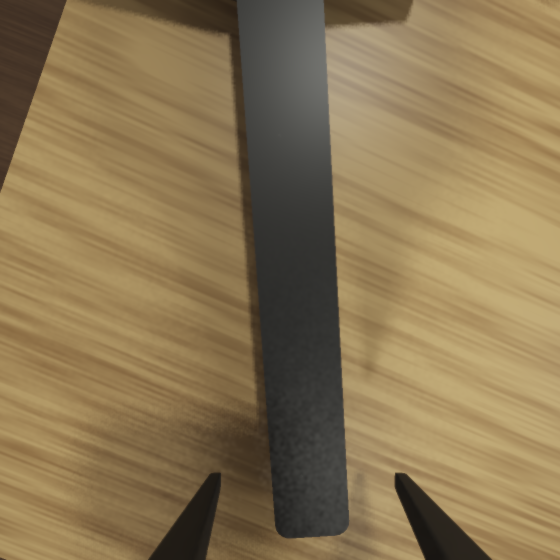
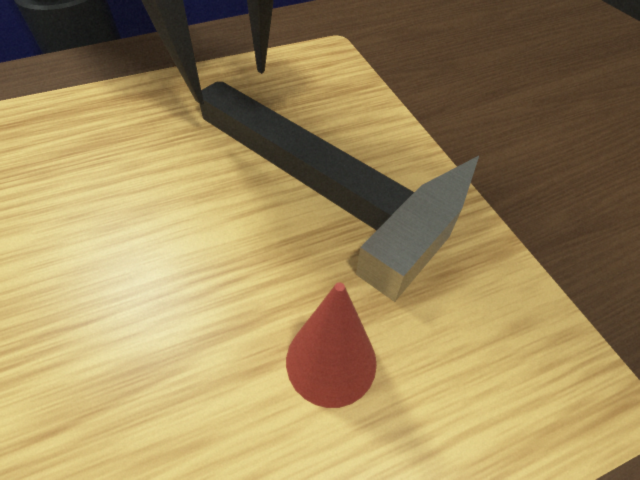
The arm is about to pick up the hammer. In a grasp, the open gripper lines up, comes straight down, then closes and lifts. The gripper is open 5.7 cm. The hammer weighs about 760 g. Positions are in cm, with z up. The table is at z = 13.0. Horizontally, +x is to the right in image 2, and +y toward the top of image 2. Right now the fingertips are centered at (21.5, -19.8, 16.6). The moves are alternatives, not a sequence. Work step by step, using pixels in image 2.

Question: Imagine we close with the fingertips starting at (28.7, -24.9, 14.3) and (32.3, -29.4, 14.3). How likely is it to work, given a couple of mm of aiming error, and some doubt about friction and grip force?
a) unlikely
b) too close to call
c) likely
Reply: Open fingertips: (323, 155) and (374, 199)
Their height above the table: 1.3 cm
Way in: a finger hits the hammer at (320, 146).
Answer: a

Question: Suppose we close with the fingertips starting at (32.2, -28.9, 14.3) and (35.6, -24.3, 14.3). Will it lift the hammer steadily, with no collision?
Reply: Open fingertips: (373, 194) and (413, 151)
Their height above the table: 1.3 cm
Way in: a finger hits the hammer at (377, 186).
Answer: No.

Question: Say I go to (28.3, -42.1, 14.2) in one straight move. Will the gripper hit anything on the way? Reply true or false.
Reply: Path of the gripper's tip: (231, 87) to (317, 383)
Height above the table: 3.6 cm to 1.2 cm
After 21.6 cm, a finger hits the plastic cone at (346, 318).
Answer: true
